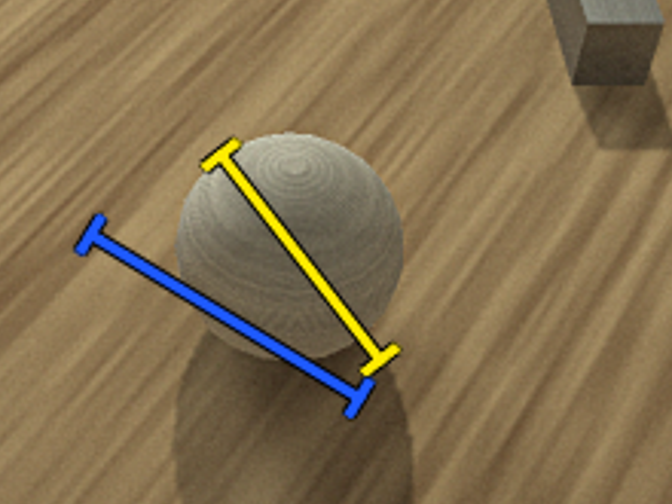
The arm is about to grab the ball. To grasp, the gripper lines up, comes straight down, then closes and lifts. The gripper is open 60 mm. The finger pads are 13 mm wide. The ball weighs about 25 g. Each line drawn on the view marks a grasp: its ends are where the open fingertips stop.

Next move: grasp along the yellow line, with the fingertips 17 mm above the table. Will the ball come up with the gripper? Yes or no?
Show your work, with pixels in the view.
Open fingertips: [220, 154] and [380, 360]
Way in: clear.
The fingers overlap it by 25 mm from their tips.
Width at the pads: 42 mm
Once gripped, the pads press on it head-on.
Weight: about 25 g
Center of mass: [289, 247], 3 mm horizontally from the middle of where it's gripped
The pads can hold that.
Answer: Yes
